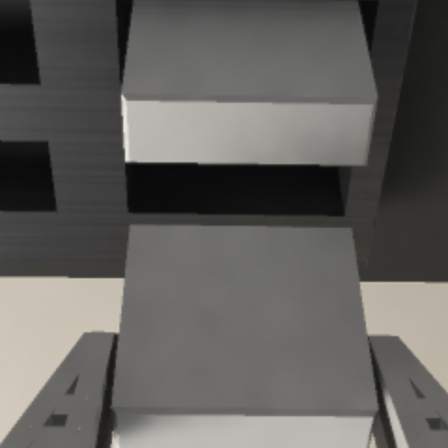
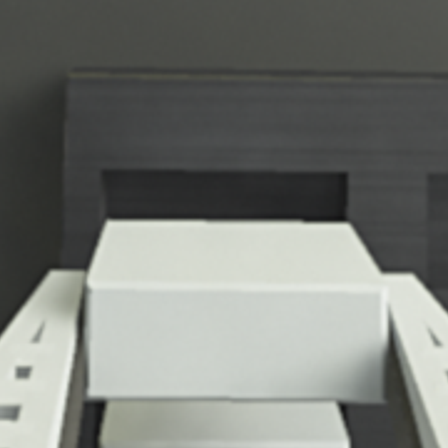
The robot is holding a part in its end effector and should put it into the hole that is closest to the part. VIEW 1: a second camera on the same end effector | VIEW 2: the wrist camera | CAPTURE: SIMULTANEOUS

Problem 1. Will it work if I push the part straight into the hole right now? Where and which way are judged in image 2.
Yes. It's lined up and straight, so push it straight in.
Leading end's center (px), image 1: (239, 249)
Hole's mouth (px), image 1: (238, 180)
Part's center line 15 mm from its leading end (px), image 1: (241, 349)
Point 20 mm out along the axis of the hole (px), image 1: (240, 295)
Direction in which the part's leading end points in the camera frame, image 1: [0.00, -0.59, 0.80]
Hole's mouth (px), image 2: (223, 228)
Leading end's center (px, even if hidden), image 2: (227, 268)
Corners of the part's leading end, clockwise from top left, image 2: (112, 224), (343, 227), (342, 311), (110, 309)
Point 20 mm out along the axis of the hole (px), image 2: (228, 270)
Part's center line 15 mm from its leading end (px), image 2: (232, 307)
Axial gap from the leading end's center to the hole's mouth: 14 mm
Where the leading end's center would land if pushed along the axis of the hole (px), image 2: (224, 239)
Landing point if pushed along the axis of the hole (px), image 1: (237, 174)
